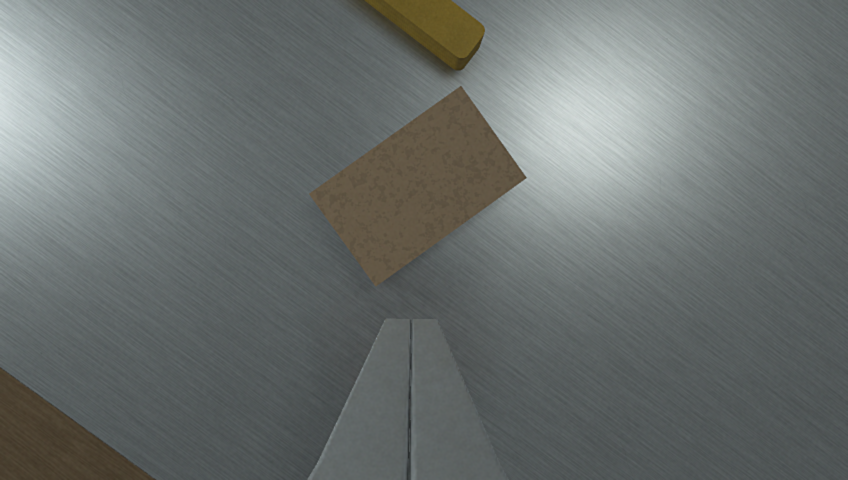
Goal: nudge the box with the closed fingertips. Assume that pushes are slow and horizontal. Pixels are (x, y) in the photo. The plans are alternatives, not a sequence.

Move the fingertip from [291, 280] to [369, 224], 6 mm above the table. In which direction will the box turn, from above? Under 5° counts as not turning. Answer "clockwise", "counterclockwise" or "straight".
straight

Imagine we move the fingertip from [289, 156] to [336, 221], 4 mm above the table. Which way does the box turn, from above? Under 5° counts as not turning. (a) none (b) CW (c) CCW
c

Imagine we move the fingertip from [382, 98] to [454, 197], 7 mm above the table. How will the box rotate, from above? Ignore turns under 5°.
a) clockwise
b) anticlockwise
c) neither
a

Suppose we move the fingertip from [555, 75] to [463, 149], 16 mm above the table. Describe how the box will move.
It slides along with almost no turn.

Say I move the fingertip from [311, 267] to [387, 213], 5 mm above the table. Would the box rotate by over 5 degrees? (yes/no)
no

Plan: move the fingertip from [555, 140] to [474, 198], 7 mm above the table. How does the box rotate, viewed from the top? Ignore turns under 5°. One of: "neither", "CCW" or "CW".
CW

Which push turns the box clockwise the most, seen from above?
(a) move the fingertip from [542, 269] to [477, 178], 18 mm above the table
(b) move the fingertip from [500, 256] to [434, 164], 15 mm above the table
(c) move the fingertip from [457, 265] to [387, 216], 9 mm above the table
(c)
